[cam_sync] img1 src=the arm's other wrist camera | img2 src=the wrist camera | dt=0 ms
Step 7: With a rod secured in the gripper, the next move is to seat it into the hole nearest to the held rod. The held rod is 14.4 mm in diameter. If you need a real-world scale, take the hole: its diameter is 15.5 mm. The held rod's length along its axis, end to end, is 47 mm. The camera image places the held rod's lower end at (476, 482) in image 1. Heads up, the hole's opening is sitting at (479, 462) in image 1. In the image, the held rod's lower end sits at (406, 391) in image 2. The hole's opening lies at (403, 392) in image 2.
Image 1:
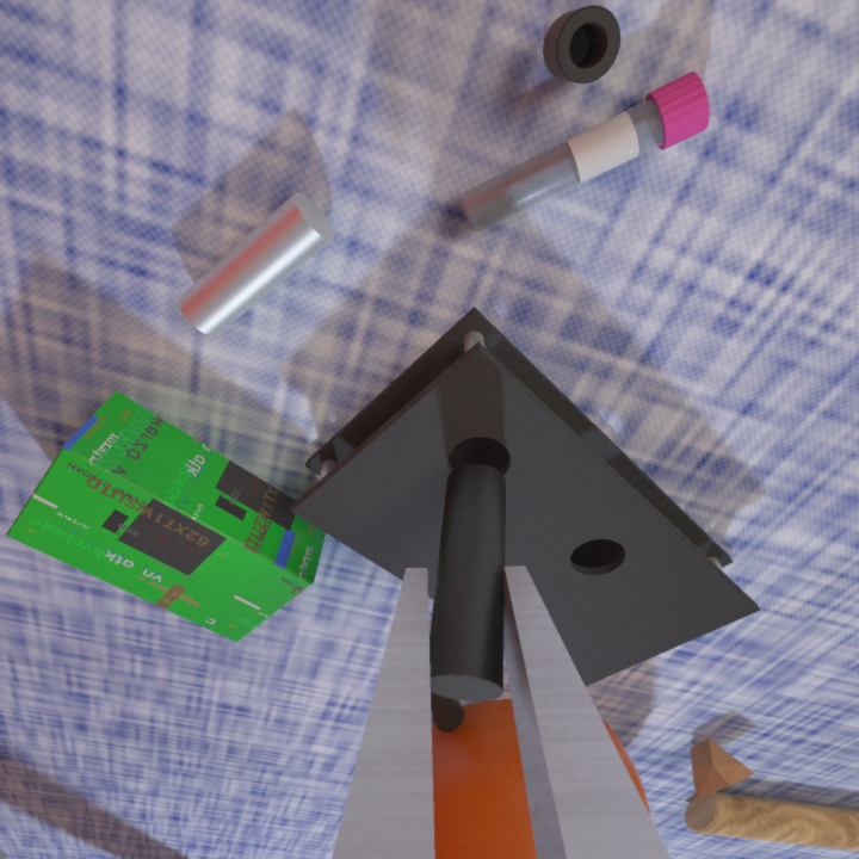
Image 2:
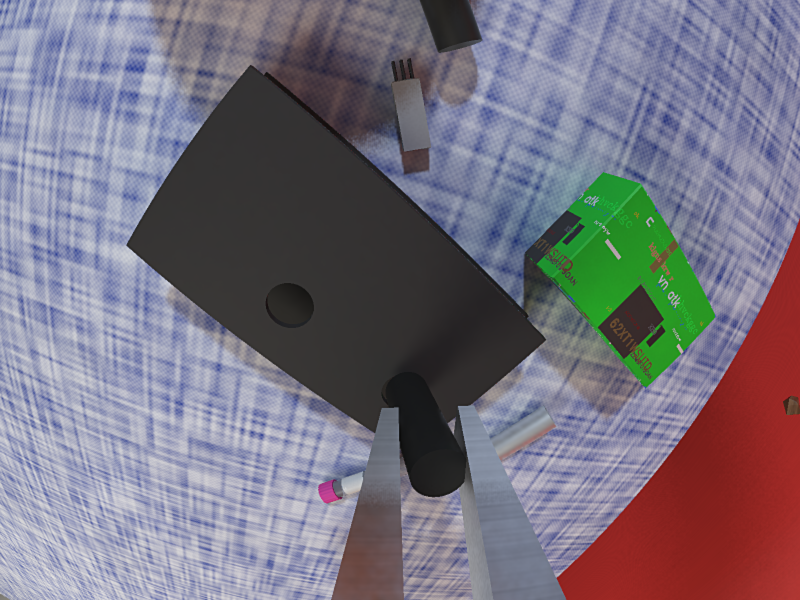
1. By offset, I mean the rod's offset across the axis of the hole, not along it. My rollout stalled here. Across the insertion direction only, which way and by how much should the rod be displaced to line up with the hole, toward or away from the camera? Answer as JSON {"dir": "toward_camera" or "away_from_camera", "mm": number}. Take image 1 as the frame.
{"dir": "toward_camera", "mm": 3.2}
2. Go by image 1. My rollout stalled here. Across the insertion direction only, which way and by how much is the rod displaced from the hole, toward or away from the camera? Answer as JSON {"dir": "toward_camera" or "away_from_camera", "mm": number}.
{"dir": "away_from_camera", "mm": 3.2}
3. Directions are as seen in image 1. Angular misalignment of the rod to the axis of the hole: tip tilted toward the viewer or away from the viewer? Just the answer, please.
toward
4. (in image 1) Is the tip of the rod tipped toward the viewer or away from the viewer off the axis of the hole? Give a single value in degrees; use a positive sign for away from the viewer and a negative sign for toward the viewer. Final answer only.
-10.8
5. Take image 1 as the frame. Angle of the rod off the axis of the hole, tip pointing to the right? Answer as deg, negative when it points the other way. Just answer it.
6.3
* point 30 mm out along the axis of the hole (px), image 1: (487, 557)
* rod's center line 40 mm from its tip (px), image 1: (466, 648)
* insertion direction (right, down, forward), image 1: [0.02, -0.58, 0.81]
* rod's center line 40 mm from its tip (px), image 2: (432, 457)
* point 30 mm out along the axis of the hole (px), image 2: (411, 453)
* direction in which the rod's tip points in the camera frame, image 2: [-0.15, -0.22, 0.96]
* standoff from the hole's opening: 3.9 mm
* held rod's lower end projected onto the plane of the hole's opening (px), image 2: (405, 384)
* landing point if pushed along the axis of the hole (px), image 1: (475, 472)
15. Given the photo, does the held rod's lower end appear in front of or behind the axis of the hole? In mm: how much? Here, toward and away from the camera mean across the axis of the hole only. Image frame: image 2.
in front, 3.2 mm
